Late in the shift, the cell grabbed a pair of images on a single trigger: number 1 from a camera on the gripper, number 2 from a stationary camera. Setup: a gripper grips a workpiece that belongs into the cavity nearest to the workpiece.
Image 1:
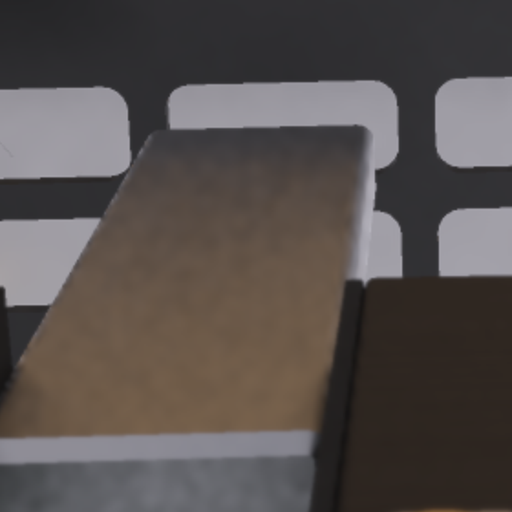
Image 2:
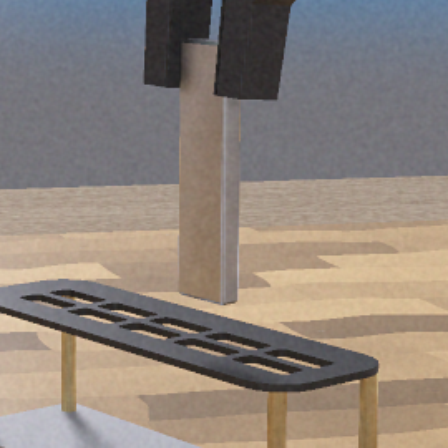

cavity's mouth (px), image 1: (282, 130)
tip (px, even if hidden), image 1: (262, 164)
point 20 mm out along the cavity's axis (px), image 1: (265, 185)
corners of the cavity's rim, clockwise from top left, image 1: (164, 85), (396, 79), (399, 174), (169, 180)
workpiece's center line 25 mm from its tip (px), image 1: (234, 246)
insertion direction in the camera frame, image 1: [-0.03, -0.23, 0.97]
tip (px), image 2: (208, 298)
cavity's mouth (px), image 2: (206, 347)
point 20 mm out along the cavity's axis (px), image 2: (207, 277)
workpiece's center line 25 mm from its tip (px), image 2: (208, 210)
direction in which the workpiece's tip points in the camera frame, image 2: [0.00, 1.00, 0.09]
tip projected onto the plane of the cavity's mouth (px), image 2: (207, 347)
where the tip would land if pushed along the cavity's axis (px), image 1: (274, 127)
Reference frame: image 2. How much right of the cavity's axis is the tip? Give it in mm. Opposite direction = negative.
0
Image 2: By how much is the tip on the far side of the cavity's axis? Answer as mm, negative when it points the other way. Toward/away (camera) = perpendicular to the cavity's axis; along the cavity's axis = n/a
-1
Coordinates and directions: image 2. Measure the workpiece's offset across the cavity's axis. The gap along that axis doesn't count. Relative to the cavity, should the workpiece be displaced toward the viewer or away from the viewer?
Away from the viewer
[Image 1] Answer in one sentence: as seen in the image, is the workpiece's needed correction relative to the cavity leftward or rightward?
Its needed correction is rightward.
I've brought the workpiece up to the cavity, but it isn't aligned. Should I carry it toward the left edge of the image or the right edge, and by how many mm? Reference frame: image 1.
The right edge, 1 mm
